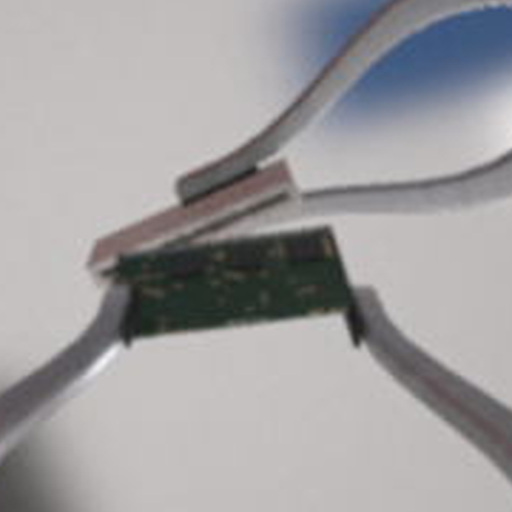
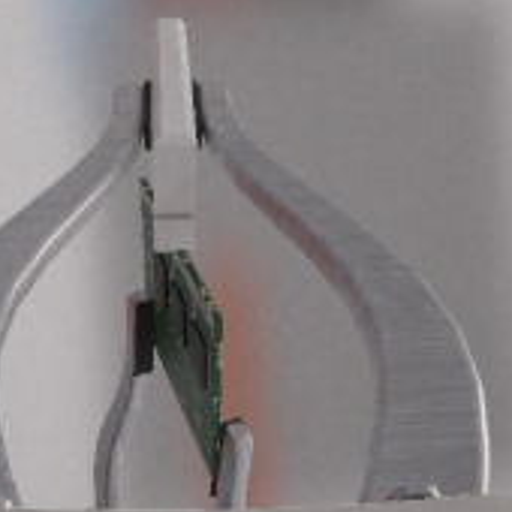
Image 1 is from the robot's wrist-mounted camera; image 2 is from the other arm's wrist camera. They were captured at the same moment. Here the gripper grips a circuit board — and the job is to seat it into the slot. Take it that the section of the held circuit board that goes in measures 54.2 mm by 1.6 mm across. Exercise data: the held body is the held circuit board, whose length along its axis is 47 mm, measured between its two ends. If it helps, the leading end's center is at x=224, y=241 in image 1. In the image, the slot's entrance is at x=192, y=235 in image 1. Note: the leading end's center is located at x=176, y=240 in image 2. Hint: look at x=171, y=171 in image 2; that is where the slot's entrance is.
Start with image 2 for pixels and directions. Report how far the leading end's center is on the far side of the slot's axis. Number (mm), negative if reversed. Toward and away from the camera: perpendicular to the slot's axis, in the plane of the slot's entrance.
-8
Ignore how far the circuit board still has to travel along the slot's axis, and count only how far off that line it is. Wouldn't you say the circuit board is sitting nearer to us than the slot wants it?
Yes
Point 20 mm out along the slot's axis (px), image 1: x=191, y=262
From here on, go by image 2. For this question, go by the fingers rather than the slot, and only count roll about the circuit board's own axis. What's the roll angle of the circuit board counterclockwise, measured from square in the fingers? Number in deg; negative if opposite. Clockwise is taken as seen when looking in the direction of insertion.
8
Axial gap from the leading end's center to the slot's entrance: 12 mm
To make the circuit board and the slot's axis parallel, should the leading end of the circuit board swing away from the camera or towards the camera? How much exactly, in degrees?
1° away
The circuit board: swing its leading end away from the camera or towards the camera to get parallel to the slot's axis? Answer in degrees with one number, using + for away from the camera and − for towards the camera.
1
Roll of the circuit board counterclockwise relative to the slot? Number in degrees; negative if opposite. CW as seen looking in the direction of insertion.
-16
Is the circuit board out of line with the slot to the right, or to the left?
right
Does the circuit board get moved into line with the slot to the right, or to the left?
left
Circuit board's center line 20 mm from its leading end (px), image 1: x=224, y=272
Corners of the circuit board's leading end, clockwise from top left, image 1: x=120, y=252, x=327, y=224, x=328, y=230, x=122, y=258
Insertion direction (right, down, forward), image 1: [0.07, -0.37, 0.93]
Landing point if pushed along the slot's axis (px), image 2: x=176, y=191
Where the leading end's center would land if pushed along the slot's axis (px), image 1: x=223, y=226
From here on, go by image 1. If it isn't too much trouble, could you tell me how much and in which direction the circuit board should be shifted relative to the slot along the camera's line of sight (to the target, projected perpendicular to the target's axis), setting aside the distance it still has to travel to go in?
3 mm away from the camera
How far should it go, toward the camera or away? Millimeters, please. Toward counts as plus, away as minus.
-3 mm
